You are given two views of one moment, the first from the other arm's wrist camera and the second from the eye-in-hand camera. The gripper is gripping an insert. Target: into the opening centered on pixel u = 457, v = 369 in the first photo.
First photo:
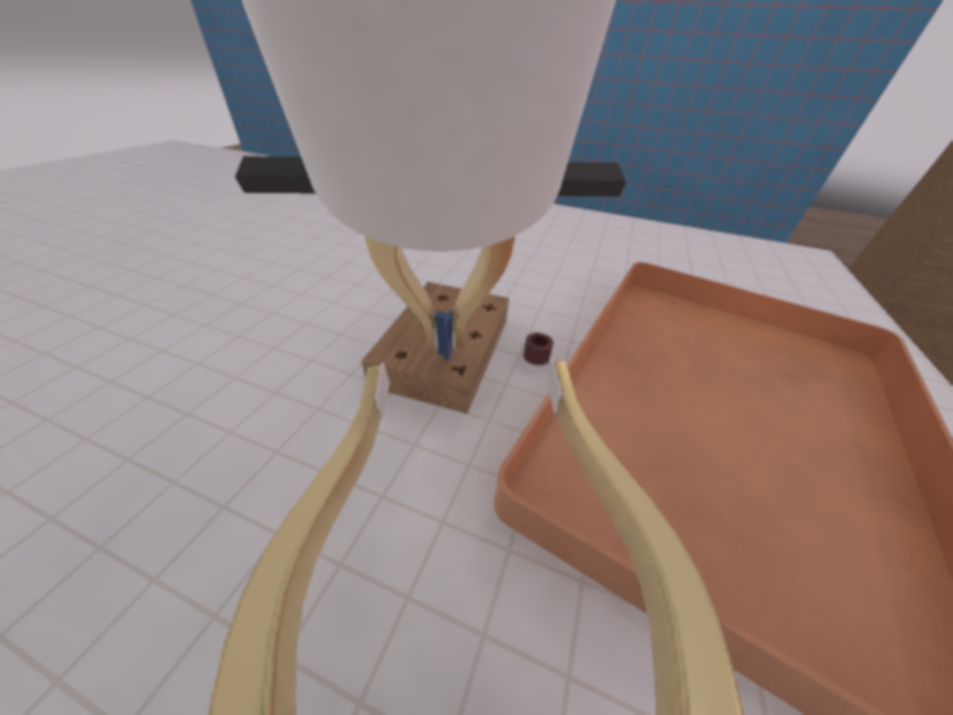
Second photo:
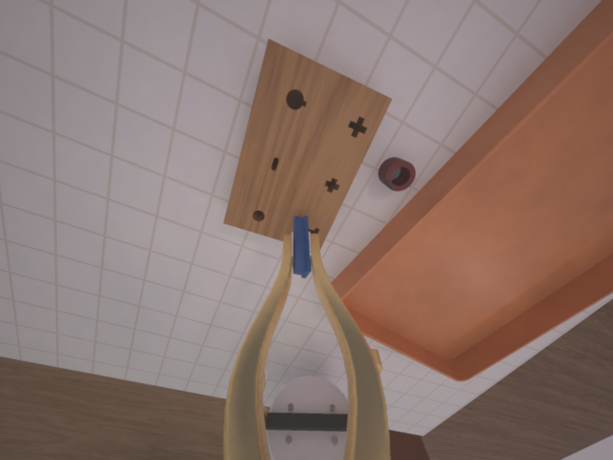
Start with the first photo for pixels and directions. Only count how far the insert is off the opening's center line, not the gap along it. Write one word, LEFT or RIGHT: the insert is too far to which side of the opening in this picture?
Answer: LEFT
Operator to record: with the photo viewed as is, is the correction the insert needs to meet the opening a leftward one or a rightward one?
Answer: Rightward
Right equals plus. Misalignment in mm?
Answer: -7 mm
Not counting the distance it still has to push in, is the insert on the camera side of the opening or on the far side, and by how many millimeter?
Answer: On the far side, 11 mm.
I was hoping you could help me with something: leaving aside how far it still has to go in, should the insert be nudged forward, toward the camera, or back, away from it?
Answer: forward
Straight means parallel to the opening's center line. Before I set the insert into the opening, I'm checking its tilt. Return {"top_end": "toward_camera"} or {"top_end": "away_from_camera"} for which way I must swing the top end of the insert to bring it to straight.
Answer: {"top_end": "away_from_camera"}
